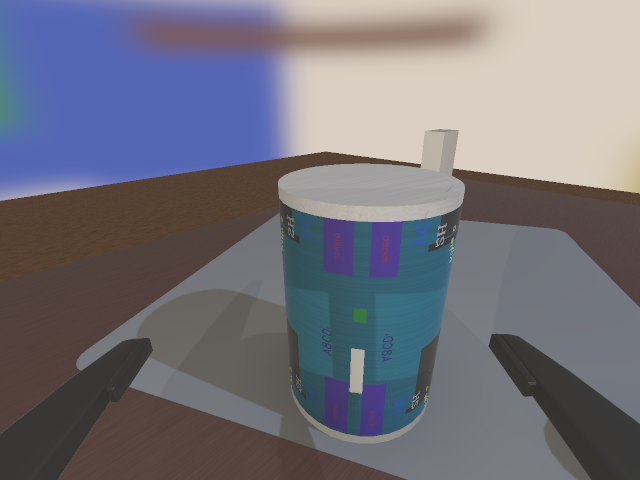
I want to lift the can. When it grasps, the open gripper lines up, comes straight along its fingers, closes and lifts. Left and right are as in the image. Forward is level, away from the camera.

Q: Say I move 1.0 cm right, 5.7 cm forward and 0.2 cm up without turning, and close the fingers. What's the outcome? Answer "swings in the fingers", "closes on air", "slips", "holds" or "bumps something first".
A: holds

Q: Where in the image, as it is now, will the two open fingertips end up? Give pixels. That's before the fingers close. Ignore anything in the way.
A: (234, 251) and (451, 249)

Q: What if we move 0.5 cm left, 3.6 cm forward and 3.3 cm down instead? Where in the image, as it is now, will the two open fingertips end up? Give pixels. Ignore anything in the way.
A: (197, 345) and (422, 343)

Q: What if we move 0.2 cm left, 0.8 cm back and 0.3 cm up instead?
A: (127, 355) and (497, 350)
